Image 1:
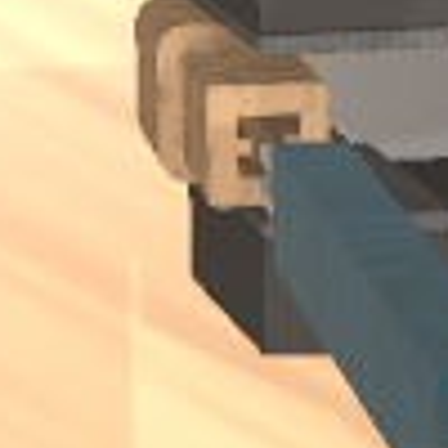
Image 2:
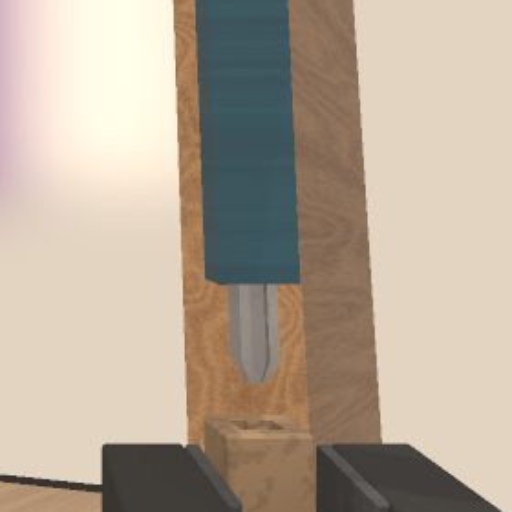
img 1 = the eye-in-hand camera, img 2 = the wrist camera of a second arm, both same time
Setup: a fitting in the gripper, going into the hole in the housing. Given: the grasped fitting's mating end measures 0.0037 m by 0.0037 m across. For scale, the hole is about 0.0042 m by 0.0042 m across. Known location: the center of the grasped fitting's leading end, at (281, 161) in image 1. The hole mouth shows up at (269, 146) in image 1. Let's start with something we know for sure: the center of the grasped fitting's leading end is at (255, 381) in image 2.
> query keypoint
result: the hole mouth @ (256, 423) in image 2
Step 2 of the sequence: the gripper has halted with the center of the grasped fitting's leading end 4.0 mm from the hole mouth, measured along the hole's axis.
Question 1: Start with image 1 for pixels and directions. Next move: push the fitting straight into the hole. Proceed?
Yes. It's lined up and straight, so guide it straight in.
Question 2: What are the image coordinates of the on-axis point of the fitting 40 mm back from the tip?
(427, 365)
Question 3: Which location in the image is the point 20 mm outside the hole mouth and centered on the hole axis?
(332, 232)
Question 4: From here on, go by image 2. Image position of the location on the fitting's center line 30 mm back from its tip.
(243, 72)
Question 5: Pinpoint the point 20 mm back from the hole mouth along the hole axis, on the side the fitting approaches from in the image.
(249, 214)
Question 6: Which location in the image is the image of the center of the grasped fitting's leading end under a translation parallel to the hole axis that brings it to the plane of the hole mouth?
(257, 423)
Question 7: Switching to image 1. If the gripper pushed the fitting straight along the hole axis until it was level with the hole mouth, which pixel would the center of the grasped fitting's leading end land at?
(269, 145)
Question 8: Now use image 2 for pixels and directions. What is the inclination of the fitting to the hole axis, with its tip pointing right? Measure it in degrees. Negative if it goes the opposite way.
0.3
